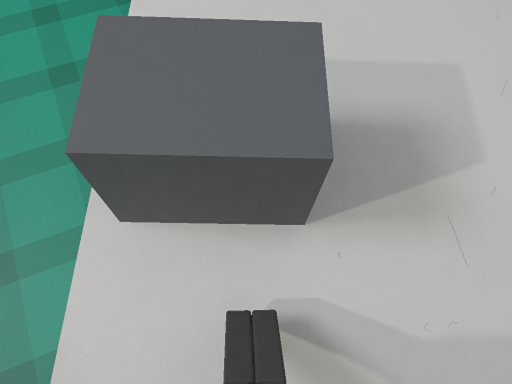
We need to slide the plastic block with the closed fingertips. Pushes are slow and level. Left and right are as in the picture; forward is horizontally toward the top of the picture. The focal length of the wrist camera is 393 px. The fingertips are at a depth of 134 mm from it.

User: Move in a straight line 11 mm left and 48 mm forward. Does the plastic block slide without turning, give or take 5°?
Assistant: Yes

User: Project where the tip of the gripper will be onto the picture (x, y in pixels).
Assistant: (222, 189)

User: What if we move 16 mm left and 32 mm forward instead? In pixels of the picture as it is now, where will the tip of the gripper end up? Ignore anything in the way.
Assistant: (209, 228)
